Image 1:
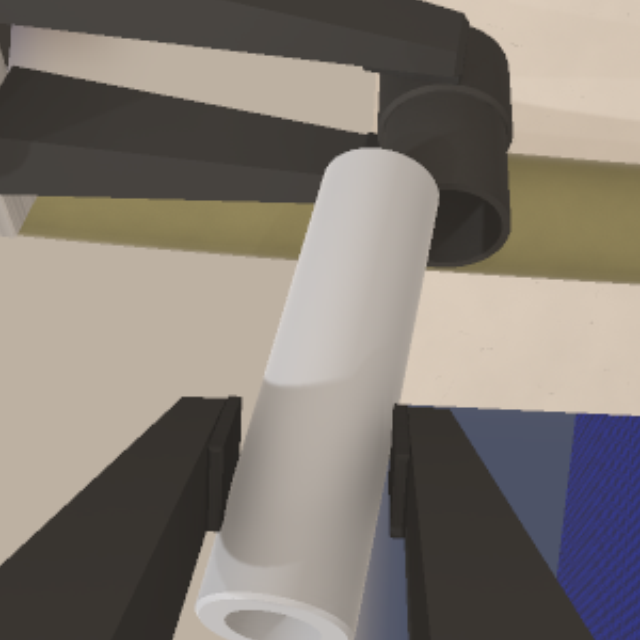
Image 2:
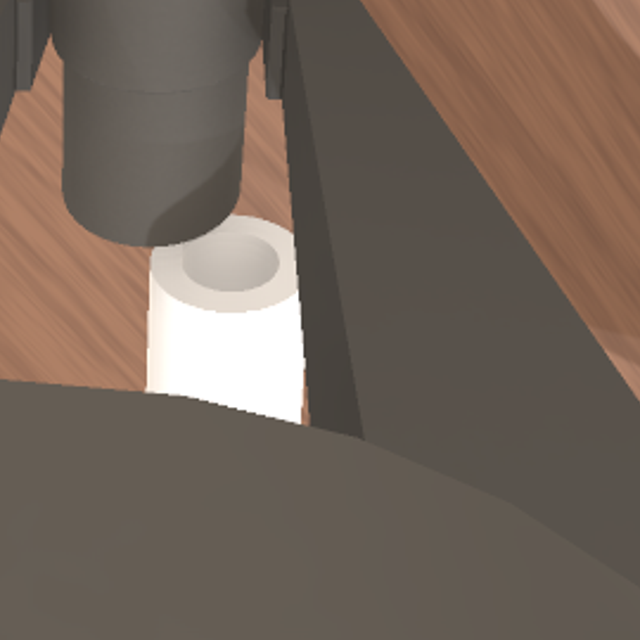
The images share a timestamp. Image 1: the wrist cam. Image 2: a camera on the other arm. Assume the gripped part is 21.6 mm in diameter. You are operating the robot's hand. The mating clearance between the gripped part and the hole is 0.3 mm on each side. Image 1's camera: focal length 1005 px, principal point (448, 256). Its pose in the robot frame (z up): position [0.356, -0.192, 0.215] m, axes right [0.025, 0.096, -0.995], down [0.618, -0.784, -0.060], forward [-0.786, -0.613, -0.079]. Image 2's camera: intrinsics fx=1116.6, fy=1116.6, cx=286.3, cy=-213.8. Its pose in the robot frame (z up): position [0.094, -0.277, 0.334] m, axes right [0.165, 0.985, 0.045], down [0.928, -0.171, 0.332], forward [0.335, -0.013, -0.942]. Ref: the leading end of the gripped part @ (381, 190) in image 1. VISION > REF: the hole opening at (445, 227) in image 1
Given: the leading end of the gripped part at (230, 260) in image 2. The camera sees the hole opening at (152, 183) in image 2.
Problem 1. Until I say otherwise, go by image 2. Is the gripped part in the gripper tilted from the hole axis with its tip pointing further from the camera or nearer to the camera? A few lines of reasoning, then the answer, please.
Tip at (230, 260)
20 mm back along its center line: (224, 389)
If it were straight, that would be at (223, 374)
The difference has a component of 16.9 px nearer to the camera
At about 5.98 px/mm, that's 16.9 / 5.98 = 2.8 mm
Its rear end leans asin(2.8 / 20) = 8° that way, so its tip points further from the camera
Answer: Further
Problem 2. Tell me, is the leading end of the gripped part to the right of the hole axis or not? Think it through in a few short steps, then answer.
Tip at (230, 260), hole at (152, 183)
Gap along the axis ≈ 1.7 mm
Pushed straight in, it lands at (231, 250)
Its miss has a component of 82.1 px to the right
Scale that way ≈ 7.17 px/mm
Offset = 82.1 / 7.17 = 11.5 mm
Answer: Yes
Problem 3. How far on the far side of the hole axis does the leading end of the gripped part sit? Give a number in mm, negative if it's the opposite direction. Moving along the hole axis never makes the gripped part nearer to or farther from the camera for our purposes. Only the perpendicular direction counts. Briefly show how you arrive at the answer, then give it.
Image 2: tip at (230, 260), hole at (152, 183)
Image 1: tip at (381, 190), hole at (445, 227)
Let g be the gap along the axis, d the offset away from image 2's camera, and s the offset to the right in image 2
s ≈ 11.5 mm
In image 2 it looks 9.9 mm out along the axis: 0.78 g - 0.63 d + 0.03 s = 9.9
In image 1 it looks -11.8 mm across the axis (right is positive): 0.99 d + 0.1 s = -11.8
Solving: g = 1.7 mm, d = -13.1 mm
Answer: -13.1
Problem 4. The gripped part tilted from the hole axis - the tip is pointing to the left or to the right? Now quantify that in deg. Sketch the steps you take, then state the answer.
Tip at (230, 260)
20 mm back along its center line: (224, 389)
If it were straight, that would be at (223, 374)
The difference has a component of 1.5 px to the right
At about 7.15 px/mm, that's 1.5 / 7.15 = 0.2 mm
Its rear end leans asin(0.2 / 20) = 1° that way, so its tip points to the left
Answer: Left, 1°
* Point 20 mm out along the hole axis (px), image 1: (445, 311)
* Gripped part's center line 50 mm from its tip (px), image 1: (323, 426)
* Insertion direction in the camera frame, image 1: [0.00, -0.78, 0.62]
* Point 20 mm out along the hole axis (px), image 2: (148, 292)
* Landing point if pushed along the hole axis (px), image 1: (381, 183)
